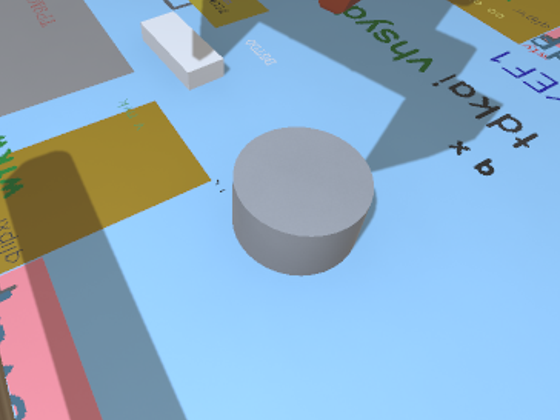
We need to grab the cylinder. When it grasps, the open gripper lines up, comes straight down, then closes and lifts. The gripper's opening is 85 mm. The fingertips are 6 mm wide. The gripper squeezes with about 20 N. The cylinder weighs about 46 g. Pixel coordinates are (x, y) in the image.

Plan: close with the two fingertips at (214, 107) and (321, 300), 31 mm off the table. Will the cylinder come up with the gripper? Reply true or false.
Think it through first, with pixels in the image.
Way in: clear.
Between the pads: nothing. They close 4 mm short of it.
Answer: false
